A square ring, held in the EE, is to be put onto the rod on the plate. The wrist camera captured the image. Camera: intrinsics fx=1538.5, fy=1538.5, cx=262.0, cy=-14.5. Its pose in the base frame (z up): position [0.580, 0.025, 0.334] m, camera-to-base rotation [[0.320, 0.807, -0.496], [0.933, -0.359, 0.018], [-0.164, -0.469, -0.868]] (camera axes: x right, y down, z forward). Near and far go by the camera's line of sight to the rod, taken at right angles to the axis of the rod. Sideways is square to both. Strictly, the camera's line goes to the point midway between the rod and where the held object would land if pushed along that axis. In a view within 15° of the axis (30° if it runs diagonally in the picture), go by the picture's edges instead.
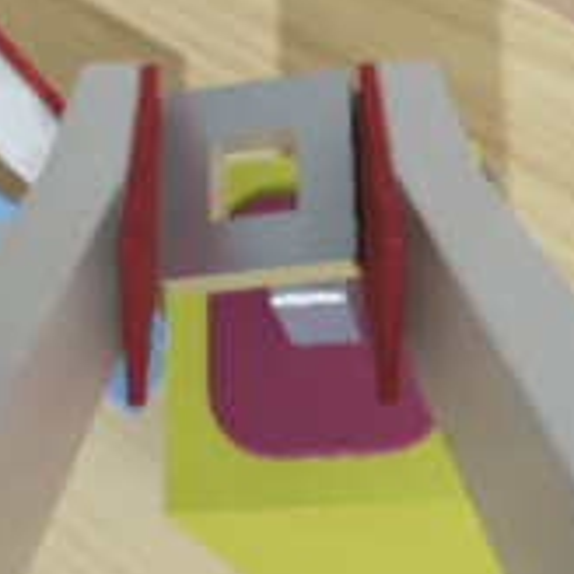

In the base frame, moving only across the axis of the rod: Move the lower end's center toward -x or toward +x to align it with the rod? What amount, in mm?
0 mm

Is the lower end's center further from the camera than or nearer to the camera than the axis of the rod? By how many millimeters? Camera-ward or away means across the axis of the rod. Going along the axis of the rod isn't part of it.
0 mm

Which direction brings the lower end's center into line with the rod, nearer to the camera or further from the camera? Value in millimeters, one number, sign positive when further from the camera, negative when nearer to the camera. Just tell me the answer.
0

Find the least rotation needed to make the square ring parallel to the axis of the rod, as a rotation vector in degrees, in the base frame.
[-7, 2, 0]

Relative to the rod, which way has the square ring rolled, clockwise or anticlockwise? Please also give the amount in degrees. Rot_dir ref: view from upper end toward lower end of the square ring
0 degrees

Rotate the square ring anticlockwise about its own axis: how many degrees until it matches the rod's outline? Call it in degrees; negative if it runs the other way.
0

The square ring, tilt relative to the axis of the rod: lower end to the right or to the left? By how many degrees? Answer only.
Right, 6 degrees

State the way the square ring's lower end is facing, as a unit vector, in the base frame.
[0.04, 0.11, -0.99]

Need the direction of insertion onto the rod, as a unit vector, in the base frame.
[0.00, 0.00, -1.00]

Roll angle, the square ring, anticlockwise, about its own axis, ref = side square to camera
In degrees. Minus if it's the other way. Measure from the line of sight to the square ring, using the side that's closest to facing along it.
-35
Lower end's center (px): [266, 190]
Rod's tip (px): [306, 264]
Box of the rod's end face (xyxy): [274, 231, 339, 297]
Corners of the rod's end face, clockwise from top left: [274, 235], [337, 231], [339, 293], [276, 297]
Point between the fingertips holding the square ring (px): [259, 136]
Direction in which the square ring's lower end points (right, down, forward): [0.28, 0.45, 0.84]
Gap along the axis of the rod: 28 mm
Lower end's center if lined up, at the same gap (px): [274, 191]
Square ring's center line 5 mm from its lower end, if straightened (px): [259, 175]
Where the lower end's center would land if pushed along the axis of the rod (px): [300, 263]
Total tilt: 7 degrees
